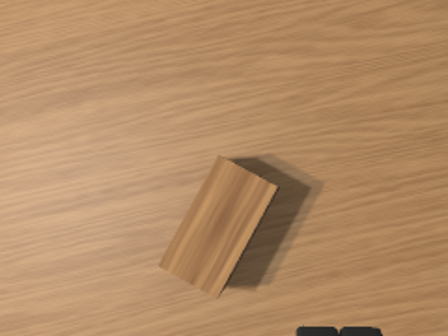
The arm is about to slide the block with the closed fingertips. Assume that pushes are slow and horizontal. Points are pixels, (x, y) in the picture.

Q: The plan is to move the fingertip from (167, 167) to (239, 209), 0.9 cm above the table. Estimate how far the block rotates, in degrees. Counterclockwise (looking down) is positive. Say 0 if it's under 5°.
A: -50
